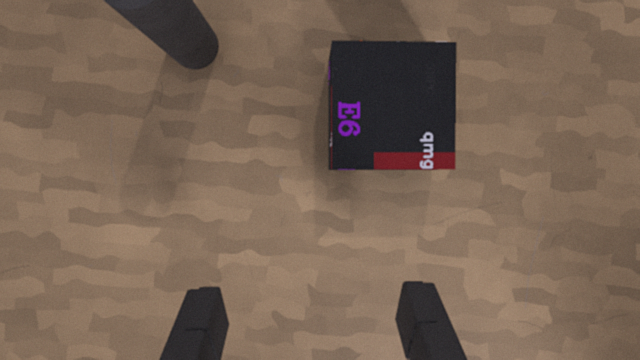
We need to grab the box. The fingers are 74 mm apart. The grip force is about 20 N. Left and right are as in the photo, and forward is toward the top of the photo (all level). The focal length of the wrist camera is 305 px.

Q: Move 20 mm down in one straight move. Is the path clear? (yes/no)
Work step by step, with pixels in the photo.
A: Path of the gripper's tip: (312, 303) to (312, 286)
Height above the table: 46 mm to 26 mm
Nothing is in the way.
Answer: yes

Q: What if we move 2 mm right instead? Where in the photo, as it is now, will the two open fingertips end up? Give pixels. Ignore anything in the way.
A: (230, 306) and (402, 301)

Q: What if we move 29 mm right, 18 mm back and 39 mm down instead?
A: (297, 306) and (429, 302)

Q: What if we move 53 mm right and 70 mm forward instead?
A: (350, 141) and (520, 139)

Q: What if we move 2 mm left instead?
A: (221, 306) and (394, 301)
